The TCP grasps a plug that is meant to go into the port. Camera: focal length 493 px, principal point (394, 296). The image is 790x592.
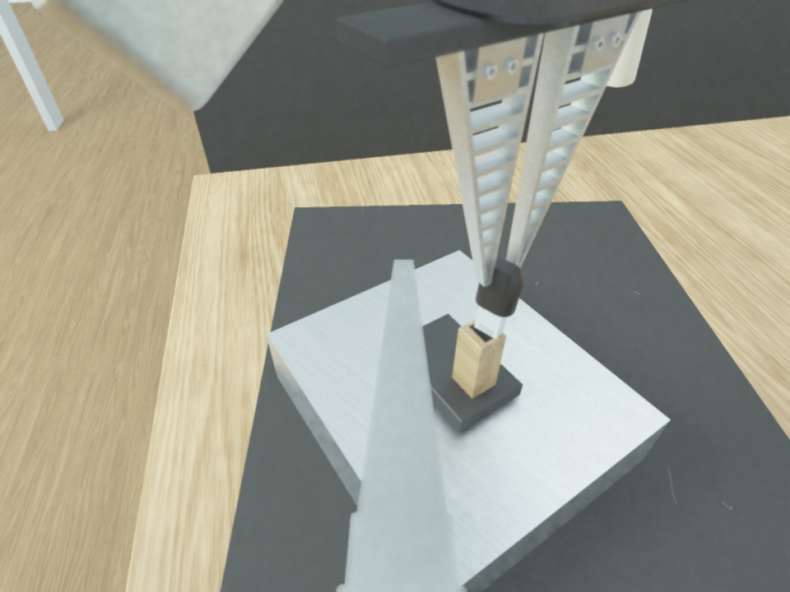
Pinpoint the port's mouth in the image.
(482, 331)

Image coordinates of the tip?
(488, 329)

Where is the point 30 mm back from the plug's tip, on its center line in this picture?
(501, 279)

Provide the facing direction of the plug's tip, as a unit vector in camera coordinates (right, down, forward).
[-0.06, 0.76, 0.65]

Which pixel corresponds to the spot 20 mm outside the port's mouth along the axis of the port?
(488, 300)

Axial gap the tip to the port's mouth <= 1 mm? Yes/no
No

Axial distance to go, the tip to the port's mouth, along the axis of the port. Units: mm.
4.2 mm

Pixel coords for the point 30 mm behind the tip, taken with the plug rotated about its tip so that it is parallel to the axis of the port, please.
(498, 280)

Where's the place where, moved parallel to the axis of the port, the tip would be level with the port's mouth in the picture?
(487, 335)

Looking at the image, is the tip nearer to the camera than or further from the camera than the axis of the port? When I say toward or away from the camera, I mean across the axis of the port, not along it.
Nearer

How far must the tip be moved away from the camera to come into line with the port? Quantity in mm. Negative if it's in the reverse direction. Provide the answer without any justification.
2.1

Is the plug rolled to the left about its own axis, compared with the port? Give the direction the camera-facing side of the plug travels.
No

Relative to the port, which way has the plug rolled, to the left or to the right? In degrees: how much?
Right, 16°

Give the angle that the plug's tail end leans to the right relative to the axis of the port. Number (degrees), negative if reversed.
3

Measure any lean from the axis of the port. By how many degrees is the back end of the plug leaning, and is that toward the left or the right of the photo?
3°, toward the right.

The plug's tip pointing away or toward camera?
toward

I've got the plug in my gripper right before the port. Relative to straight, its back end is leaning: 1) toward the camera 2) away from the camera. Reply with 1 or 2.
2
